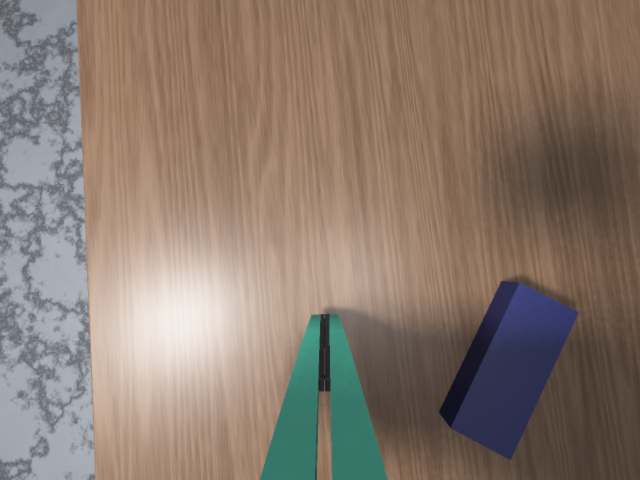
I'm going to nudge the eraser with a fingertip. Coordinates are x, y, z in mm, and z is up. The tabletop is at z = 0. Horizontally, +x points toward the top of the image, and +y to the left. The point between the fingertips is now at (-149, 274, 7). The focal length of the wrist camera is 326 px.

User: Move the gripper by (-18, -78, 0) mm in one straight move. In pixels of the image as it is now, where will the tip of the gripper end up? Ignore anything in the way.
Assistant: (530, 367)

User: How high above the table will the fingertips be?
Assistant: 7 mm

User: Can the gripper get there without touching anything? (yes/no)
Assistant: no
